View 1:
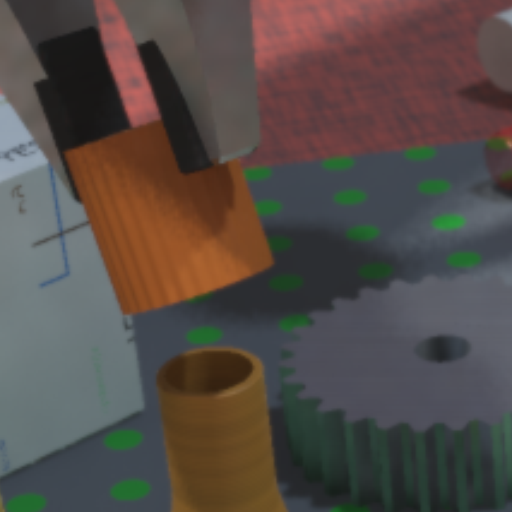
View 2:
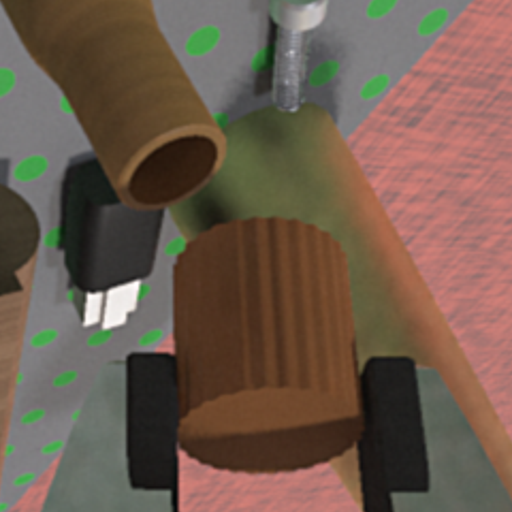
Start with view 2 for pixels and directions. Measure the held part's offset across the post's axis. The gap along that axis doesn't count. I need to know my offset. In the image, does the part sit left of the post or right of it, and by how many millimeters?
Right of it, 2.8 mm
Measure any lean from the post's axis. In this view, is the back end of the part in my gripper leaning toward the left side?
Yes
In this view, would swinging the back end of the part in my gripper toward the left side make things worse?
Yes
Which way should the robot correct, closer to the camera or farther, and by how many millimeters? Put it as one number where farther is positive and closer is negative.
-4.5 mm
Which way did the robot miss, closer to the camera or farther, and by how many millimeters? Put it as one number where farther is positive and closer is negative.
+4.5 mm
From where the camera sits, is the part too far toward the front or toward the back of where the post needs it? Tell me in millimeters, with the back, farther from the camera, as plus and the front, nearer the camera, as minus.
+4.5 mm
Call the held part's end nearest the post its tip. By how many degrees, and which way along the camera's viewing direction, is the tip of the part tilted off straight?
12.2° away from the camera
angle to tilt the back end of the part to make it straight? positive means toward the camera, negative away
-12.2°
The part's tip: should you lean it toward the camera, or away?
toward
